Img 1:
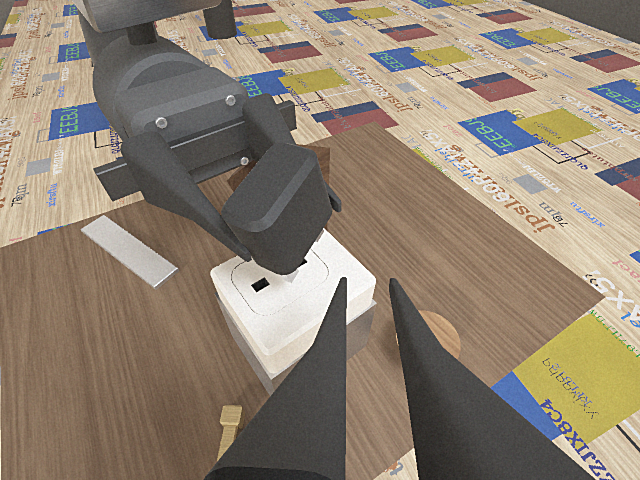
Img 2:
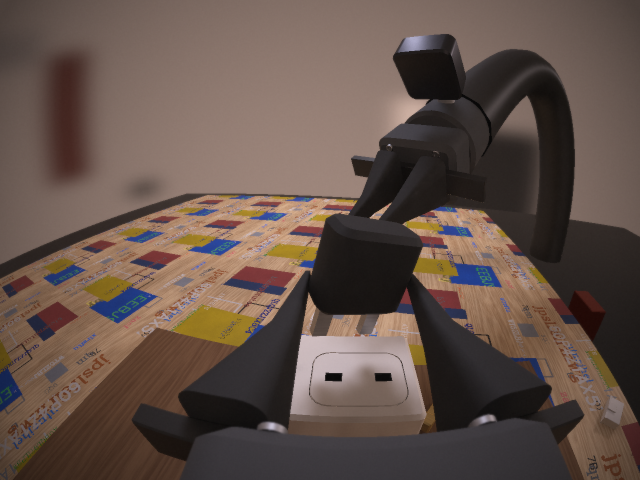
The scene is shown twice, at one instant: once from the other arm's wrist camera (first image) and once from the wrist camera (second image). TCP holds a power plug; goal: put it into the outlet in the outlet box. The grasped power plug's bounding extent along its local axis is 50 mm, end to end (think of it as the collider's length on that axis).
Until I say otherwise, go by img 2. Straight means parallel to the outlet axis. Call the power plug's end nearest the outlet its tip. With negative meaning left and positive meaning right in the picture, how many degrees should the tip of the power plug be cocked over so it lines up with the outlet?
14°

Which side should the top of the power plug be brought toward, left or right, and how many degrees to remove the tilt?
Left, 14°

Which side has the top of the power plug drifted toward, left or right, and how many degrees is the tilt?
Right, 14°

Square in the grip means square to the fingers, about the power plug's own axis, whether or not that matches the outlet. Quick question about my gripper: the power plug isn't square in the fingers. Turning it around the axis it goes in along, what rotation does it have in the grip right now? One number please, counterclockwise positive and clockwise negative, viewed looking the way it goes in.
22°

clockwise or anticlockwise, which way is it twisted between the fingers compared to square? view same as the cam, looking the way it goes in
anticlockwise

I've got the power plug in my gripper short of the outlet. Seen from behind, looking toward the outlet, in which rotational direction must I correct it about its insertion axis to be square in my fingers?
Clockwise

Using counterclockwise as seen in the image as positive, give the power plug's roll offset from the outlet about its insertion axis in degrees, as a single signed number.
22

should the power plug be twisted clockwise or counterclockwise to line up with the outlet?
clockwise

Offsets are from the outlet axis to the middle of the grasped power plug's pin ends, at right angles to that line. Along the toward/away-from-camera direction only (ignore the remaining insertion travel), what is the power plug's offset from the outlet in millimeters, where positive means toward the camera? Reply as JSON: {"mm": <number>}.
{"mm": -9.6}

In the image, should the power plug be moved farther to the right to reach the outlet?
Yes
